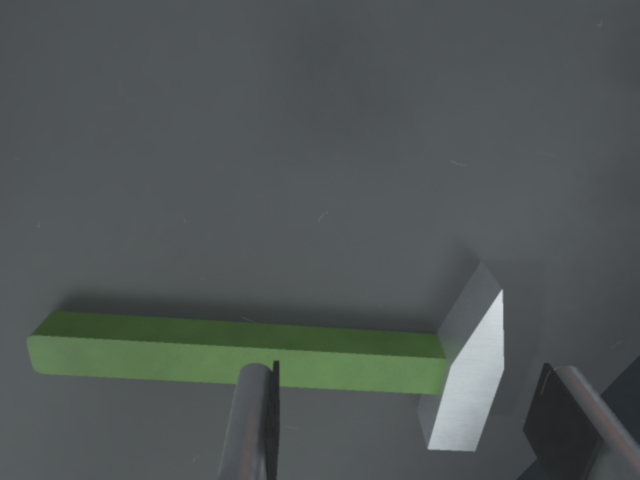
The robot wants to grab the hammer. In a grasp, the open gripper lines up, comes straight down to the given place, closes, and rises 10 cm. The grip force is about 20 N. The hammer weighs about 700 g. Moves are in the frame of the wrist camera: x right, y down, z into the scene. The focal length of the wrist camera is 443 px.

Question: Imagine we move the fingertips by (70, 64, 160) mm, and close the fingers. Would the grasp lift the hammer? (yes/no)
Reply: yes

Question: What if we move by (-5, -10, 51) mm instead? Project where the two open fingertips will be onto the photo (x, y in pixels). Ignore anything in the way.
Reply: (280, 318) and (453, 320)

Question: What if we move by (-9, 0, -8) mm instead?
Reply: (238, 408) and (511, 409)

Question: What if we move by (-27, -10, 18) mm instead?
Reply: (193, 339) and (411, 341)

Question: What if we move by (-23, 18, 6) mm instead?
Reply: (193, 456) and (434, 456)

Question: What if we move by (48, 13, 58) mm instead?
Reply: (421, 376) and (585, 377)

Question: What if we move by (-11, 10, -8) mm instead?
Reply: (228, 449) and (501, 449)
